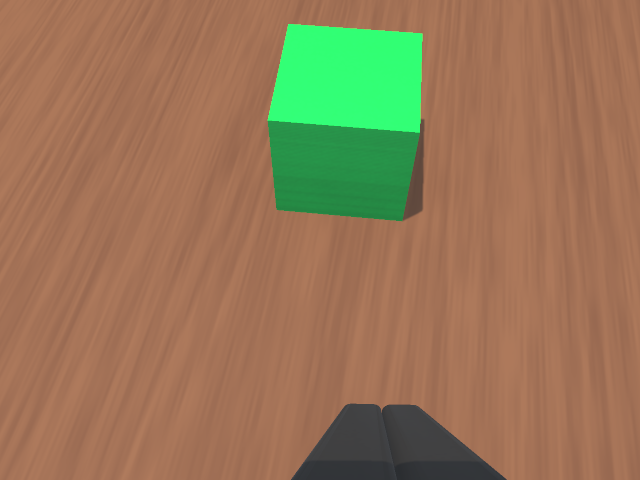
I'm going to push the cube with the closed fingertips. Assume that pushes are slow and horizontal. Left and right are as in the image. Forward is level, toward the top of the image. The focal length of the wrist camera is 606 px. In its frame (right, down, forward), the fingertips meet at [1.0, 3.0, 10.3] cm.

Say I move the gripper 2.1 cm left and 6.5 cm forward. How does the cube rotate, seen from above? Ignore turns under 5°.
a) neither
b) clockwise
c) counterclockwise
b

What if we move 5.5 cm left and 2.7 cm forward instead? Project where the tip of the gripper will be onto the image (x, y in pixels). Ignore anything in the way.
[89, 278]

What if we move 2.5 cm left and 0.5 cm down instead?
[234, 426]

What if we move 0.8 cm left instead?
[335, 418]
